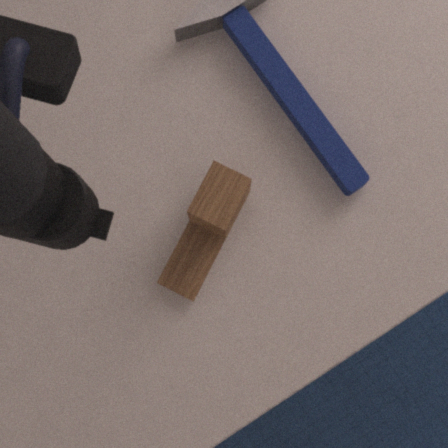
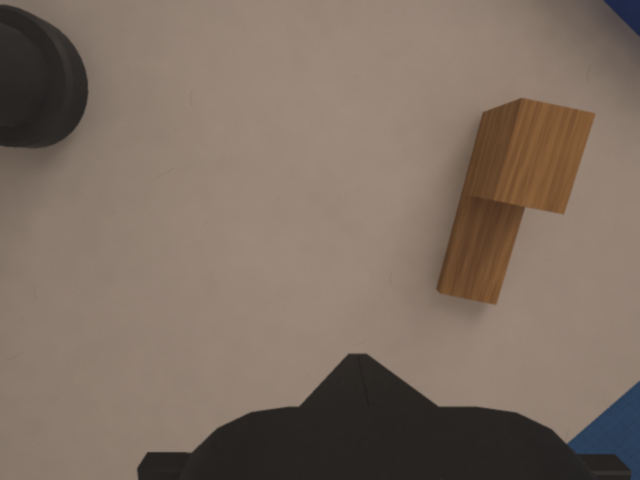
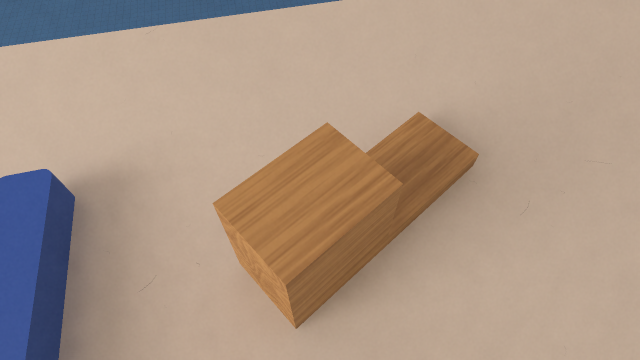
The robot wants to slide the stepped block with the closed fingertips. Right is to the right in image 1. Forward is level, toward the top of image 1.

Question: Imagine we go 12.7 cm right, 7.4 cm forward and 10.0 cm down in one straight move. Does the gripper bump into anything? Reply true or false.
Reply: true
